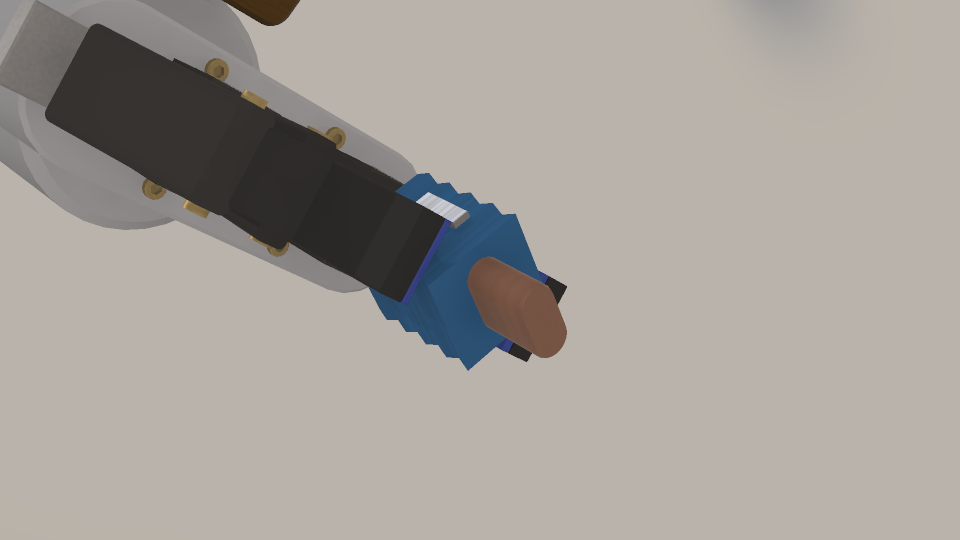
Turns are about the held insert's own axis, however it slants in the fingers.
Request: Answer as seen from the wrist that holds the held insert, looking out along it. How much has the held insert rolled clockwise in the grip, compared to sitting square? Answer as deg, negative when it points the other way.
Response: -30
